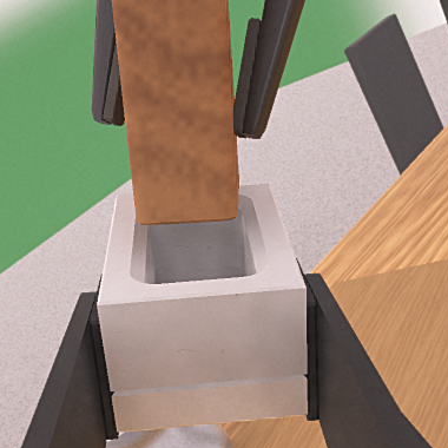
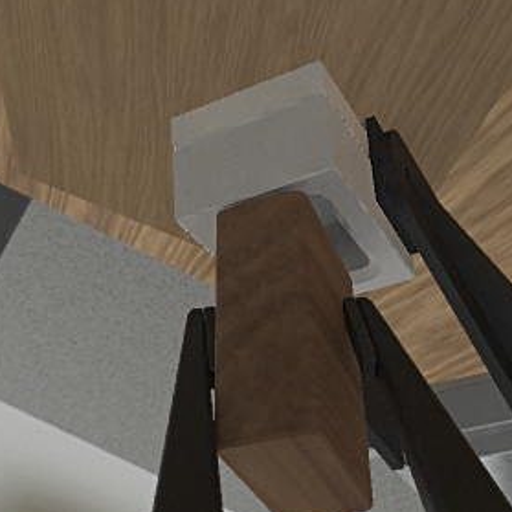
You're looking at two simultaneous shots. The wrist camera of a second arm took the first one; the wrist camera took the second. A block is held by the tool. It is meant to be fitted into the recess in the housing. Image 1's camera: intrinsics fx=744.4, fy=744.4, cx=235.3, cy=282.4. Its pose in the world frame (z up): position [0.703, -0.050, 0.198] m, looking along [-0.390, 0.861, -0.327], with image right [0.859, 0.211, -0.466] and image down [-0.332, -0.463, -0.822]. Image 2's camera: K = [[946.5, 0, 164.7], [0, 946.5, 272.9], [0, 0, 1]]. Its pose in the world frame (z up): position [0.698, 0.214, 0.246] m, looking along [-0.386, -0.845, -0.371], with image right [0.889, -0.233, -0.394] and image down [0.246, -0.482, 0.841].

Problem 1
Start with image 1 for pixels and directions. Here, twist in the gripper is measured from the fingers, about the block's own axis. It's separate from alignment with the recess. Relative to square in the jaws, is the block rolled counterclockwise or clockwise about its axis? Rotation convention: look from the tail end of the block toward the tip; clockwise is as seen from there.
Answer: counterclockwise
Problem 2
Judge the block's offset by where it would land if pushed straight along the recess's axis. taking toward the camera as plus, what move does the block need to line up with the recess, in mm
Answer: +7.3 mm
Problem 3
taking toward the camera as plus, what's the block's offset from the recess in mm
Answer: -7.3 mm
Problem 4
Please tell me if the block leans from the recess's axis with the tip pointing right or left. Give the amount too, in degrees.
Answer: 0.0°
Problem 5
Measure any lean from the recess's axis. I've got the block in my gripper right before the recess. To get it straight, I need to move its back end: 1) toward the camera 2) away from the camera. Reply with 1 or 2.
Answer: 1
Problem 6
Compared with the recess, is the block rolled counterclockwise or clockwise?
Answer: clockwise
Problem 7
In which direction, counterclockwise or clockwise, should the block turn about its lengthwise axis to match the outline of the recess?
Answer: counterclockwise
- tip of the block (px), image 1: (192,201)
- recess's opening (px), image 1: (196,233)
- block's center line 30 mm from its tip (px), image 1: (177,19)
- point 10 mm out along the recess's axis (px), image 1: (192,176)
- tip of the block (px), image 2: (286,248)
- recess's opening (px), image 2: (302,251)
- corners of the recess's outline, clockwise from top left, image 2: (223,227), (314,197), (375,273), (293,297)
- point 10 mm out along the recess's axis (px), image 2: (308,298)
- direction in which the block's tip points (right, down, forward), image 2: [0.04, -0.80, 0.59]
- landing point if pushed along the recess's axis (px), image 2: (285,234)
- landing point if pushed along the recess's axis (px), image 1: (194,216)
